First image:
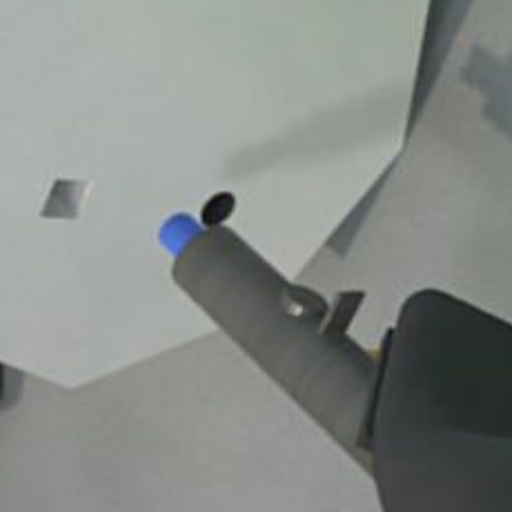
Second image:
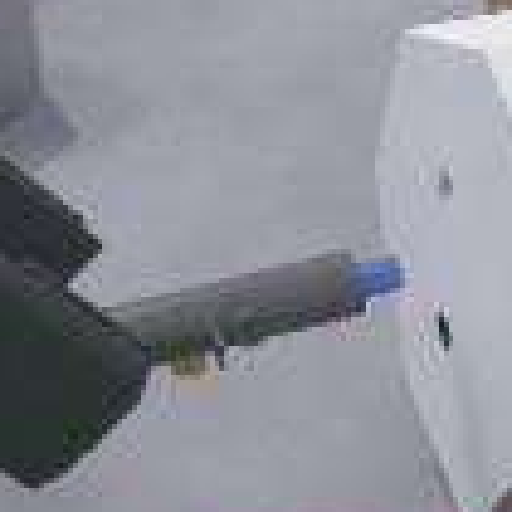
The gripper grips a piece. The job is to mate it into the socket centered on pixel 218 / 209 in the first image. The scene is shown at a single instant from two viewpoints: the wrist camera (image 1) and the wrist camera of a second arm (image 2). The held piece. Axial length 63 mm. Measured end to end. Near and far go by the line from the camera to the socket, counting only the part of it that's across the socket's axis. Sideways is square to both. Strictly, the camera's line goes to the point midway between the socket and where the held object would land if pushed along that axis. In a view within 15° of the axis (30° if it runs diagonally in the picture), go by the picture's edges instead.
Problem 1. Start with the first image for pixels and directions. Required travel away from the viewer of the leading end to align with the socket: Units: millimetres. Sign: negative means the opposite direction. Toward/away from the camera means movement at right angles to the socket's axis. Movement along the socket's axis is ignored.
8.6

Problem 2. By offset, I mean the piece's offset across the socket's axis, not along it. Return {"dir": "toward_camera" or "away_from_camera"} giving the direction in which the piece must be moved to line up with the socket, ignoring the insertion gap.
{"dir": "away_from_camera"}
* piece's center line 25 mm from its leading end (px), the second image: [167, 328]
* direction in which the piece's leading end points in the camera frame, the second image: [0.93, -0.26, 0.24]
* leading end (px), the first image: [174, 228]
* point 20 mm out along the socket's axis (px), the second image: [267, 371]
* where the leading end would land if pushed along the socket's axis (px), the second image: [446, 260]
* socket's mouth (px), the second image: [444, 332]
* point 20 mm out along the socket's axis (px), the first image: [337, 319]
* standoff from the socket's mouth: 5.5 mm
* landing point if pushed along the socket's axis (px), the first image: [144, 199]
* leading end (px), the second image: [397, 271]

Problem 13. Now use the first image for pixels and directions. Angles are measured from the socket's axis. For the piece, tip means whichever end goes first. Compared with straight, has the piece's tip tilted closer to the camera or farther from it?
Closer to the camera.

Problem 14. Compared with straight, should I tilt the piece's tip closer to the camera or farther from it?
Farther from the camera.
